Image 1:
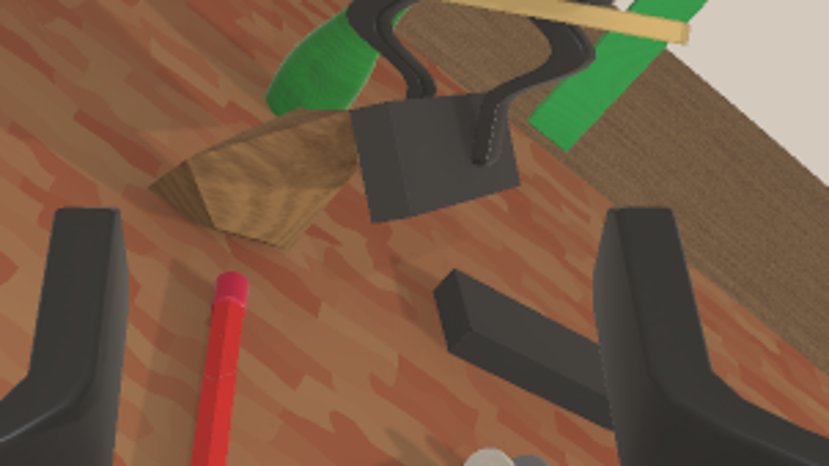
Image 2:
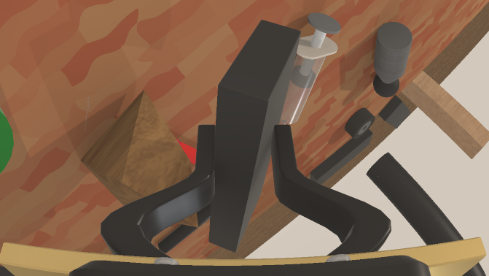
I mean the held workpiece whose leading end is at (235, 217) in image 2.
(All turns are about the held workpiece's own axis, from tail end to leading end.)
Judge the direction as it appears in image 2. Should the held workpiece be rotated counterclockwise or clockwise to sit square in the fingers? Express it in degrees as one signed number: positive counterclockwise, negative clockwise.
22

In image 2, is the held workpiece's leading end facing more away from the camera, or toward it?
Away

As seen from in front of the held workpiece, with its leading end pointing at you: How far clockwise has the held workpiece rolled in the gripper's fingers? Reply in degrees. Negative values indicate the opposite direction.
-22
